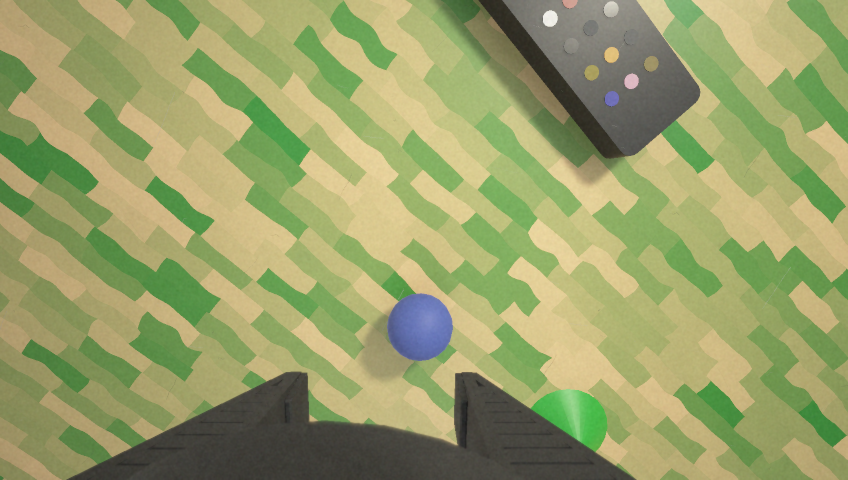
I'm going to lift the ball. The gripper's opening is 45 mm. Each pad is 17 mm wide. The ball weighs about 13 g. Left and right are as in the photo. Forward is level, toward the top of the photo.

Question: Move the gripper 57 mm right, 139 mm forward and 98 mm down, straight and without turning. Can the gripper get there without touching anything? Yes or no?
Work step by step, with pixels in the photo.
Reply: Path of the gripper's tip: (382, 397) to (503, 43)
Height above the table: 96 mm to -2 mm
After 147 mm, a finger hits the remote at (554, 65).
Answer: No
